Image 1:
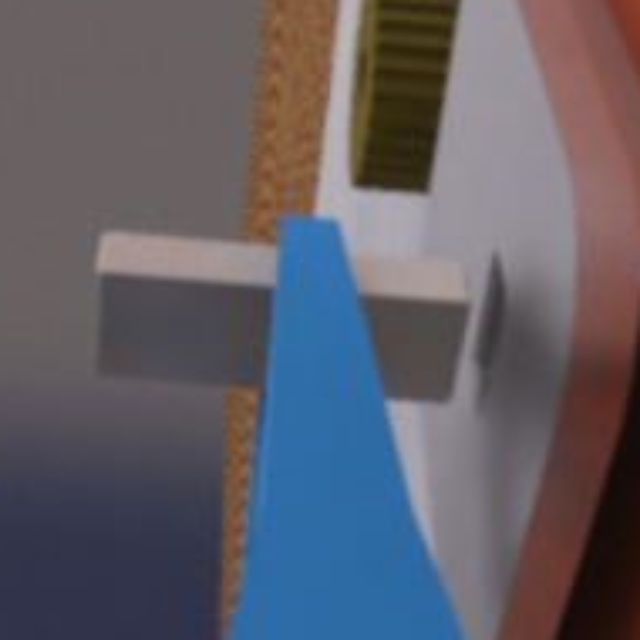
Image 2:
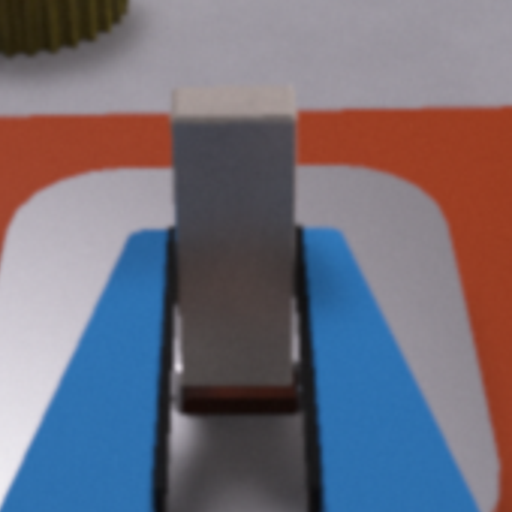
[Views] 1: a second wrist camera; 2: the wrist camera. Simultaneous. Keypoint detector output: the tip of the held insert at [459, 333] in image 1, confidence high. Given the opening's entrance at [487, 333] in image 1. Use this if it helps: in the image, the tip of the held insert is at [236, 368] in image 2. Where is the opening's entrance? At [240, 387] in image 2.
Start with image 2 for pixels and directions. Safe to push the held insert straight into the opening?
Yes. It's lined up and straight, so slide it straight in.

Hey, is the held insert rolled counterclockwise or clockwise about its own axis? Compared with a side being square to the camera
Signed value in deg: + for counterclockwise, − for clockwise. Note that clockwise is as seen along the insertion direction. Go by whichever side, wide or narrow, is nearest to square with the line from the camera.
0
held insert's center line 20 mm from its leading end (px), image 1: [223, 314]
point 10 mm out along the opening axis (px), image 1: [370, 325]
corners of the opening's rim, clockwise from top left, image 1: [495, 251], [505, 300], [479, 415], [471, 364]
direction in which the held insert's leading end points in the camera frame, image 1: [1.00, 0.09, -0.02]
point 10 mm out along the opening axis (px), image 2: [239, 309]
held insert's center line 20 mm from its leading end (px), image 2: [234, 201]
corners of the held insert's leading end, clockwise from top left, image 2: [186, 351], [286, 350], [288, 385], [185, 386]
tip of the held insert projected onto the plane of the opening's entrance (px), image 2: [236, 386]
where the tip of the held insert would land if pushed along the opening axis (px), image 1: [486, 336]

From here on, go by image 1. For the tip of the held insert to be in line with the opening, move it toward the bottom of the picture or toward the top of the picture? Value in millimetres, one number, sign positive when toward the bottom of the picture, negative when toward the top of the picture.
0

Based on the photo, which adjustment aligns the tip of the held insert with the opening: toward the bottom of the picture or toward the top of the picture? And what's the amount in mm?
0 mm
